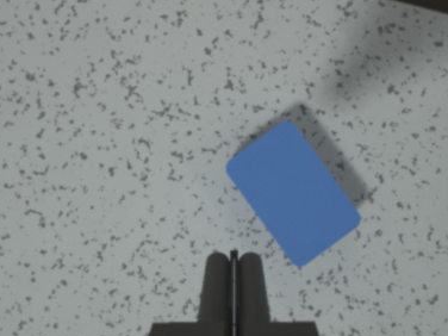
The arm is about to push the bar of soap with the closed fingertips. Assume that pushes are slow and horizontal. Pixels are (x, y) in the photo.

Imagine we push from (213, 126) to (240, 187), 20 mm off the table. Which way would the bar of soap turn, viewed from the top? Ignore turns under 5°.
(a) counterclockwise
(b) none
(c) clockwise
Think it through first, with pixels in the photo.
In the photo, it goes mostly down.
The center of mass is at (290, 192).
The push's line passes left of the center of mass.
Pushing down, left of the center of mass, turns it counterclockwise.
Answer: a
